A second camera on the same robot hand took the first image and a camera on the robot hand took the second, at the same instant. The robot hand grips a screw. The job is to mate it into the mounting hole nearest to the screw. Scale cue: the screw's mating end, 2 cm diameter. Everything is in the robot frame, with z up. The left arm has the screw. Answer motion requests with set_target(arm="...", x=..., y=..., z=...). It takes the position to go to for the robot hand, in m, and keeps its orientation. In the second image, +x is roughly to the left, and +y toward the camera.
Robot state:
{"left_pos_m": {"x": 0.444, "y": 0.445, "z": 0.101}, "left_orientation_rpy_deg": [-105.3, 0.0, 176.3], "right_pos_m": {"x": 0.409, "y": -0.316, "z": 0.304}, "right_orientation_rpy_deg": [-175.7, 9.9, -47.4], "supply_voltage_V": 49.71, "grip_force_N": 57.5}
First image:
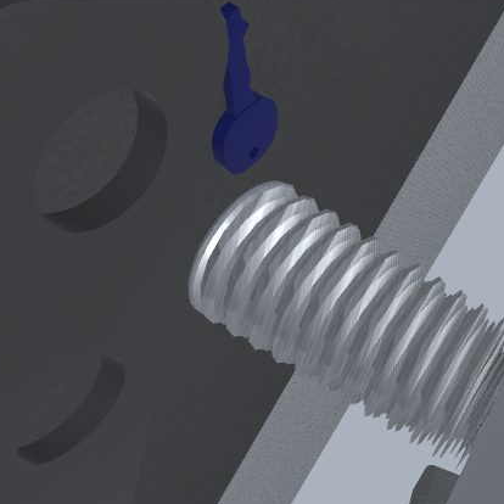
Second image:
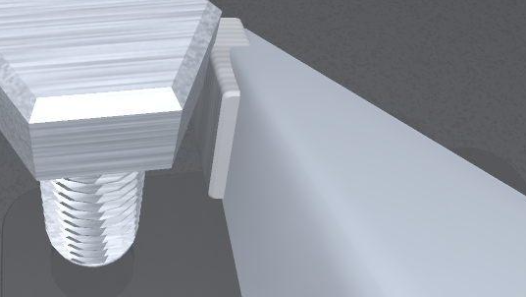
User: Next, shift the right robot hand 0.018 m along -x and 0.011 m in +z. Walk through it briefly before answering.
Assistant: Now at {"x": 0.409, "y": -0.316, "z": 0.304}
Move by {"x": -0.018, "y": 0.000, "z": 0.011}
x: 0.409 - 0.018 = 0.391
y: -0.316 + 0.000 = -0.316
z: 0.304 + 0.011 = 0.315
=> set_target(arm="right", x=0.391, y=-0.316, z=0.315)
